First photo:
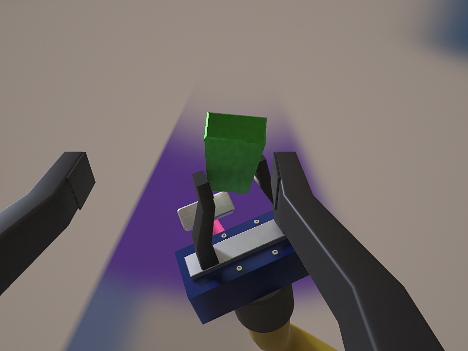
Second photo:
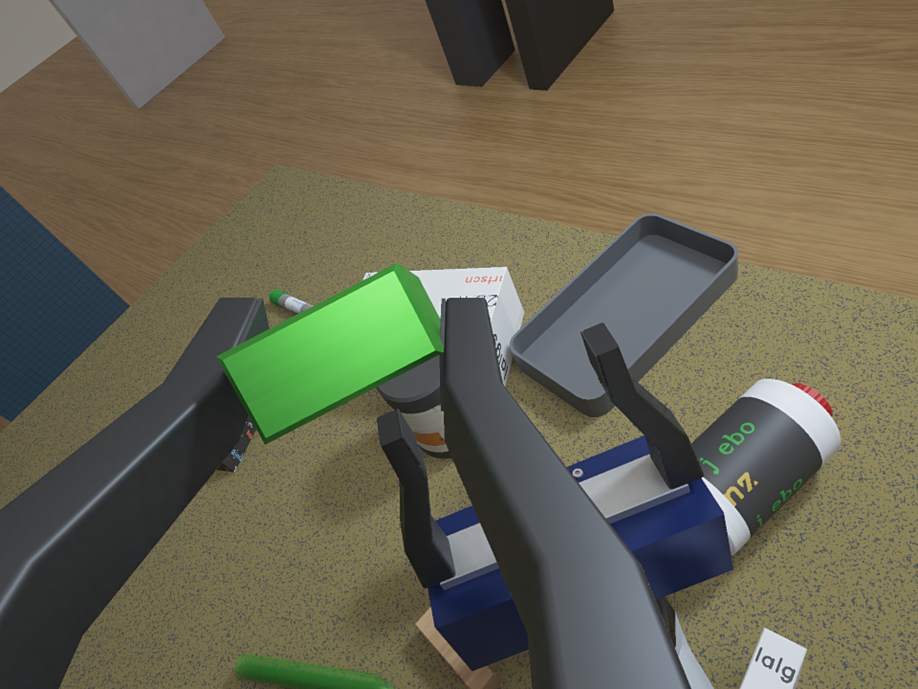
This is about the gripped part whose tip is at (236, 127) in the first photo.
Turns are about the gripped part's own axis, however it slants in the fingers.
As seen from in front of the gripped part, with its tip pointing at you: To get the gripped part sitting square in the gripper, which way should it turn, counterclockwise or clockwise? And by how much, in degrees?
counterclockwise, 27°

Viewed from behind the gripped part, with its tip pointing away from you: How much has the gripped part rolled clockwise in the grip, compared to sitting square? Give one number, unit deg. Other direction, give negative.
-27

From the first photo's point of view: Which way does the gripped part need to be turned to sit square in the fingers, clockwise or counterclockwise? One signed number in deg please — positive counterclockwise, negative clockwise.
27
